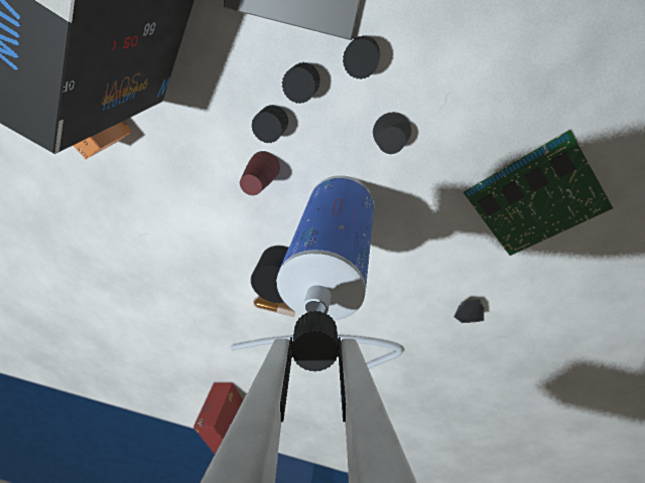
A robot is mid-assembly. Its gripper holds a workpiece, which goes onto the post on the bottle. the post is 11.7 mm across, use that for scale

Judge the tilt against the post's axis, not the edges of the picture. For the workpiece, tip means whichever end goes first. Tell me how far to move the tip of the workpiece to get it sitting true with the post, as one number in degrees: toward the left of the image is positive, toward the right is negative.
-6°

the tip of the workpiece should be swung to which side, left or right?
right

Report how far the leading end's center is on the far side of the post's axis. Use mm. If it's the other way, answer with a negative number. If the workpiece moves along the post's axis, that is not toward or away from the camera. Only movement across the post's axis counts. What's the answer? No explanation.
-2.8

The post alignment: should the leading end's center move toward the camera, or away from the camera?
Away

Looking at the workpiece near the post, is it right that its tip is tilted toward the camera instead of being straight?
No

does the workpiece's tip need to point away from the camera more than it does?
no
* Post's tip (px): (315, 308)
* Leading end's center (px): (315, 329)
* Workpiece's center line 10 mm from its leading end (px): (315, 343)
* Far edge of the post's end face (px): (313, 317)
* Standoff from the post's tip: 14.1 mm
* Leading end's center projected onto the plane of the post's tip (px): (321, 305)
